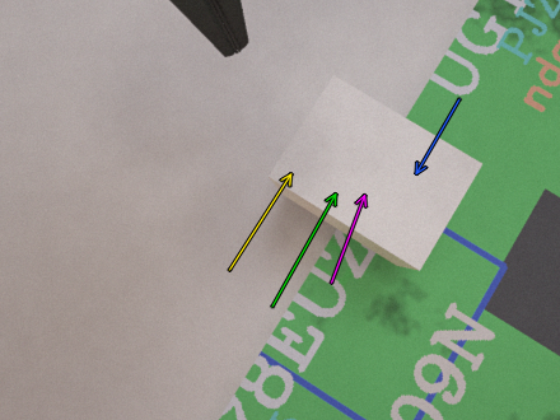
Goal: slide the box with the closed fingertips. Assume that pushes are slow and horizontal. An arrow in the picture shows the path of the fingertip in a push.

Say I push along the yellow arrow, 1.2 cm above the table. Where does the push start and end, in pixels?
From (229, 269) to (290, 174)

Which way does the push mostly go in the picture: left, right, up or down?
up

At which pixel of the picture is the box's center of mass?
(368, 181)

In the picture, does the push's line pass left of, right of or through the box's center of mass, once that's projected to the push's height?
Left of it

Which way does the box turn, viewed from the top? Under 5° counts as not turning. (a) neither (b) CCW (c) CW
c
